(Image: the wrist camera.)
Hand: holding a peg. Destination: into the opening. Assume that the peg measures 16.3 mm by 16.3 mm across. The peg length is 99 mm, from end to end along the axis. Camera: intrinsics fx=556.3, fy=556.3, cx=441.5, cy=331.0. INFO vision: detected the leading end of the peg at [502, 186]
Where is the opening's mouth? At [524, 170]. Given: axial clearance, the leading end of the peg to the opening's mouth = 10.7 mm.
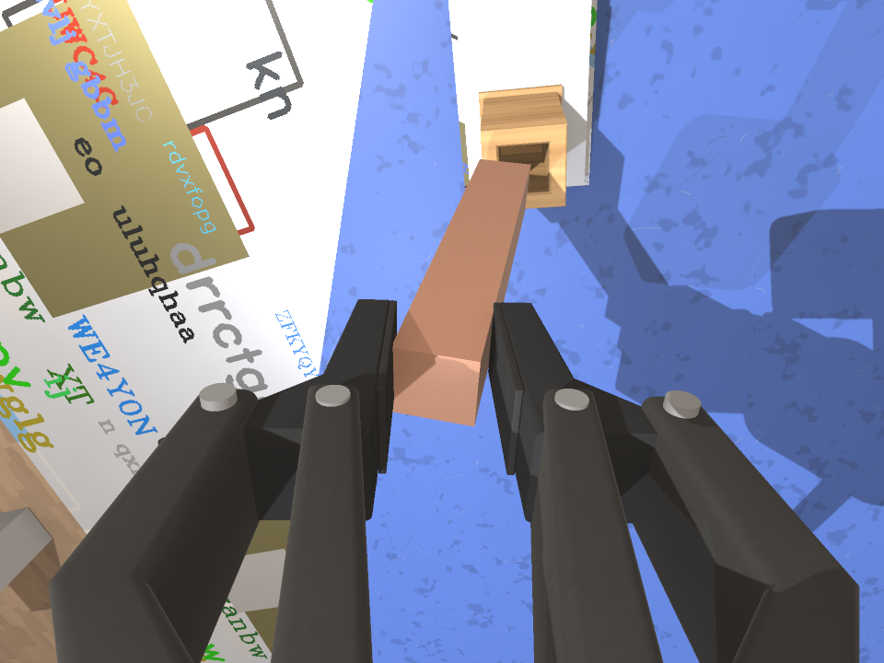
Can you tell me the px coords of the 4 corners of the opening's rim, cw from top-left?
[498, 147], [549, 143], [549, 192], [500, 195]
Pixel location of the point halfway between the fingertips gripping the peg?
[443, 336]
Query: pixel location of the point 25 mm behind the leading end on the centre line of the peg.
[491, 219]
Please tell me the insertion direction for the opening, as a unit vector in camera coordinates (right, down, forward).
[0.09, -0.58, 0.81]
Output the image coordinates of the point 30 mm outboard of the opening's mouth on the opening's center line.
[527, 205]
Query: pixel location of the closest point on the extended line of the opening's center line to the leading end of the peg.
[525, 181]
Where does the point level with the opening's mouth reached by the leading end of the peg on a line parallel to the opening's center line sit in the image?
[502, 174]
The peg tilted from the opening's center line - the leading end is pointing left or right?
Right
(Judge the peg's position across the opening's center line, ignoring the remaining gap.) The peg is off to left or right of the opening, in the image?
Left
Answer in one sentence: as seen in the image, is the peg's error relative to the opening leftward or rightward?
Its error is leftward.
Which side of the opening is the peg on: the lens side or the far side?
the far side
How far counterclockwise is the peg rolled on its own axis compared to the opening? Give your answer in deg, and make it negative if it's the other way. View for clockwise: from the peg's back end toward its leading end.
-8
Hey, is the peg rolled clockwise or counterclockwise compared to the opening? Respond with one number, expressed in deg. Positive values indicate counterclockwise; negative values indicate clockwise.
-8
